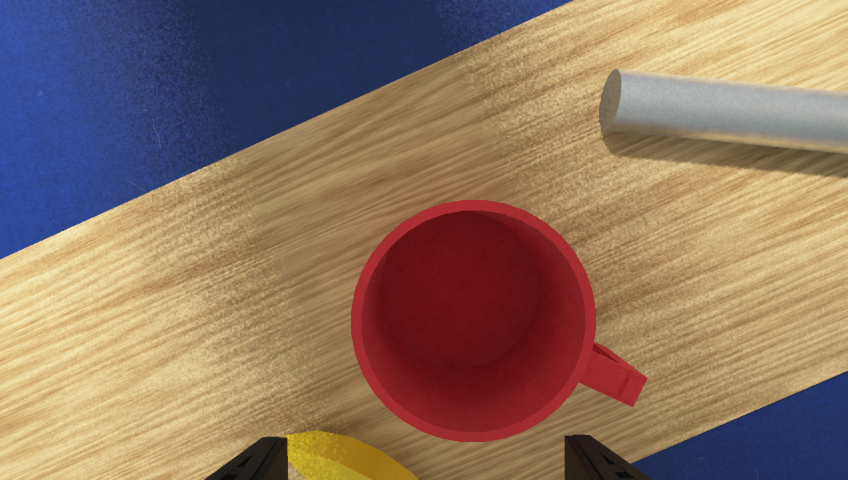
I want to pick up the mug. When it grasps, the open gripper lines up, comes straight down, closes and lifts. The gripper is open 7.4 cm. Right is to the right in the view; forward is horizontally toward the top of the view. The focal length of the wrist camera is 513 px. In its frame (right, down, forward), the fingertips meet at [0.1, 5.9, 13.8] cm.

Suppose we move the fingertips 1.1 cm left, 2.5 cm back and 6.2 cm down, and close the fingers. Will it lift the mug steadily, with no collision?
No

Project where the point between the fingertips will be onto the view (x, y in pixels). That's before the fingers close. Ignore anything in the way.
[398, 445]

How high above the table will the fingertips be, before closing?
4.8 cm

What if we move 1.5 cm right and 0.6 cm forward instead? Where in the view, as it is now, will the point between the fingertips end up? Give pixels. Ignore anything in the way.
[480, 438]

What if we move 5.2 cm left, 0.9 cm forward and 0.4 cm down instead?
[238, 422]

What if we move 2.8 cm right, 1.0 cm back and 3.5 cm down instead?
[509, 437]

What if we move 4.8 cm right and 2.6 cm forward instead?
[606, 364]

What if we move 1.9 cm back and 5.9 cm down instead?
[425, 433]

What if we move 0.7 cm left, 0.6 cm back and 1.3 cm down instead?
[401, 457]

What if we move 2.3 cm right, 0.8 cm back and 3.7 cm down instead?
[493, 431]

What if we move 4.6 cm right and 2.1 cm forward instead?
[600, 382]
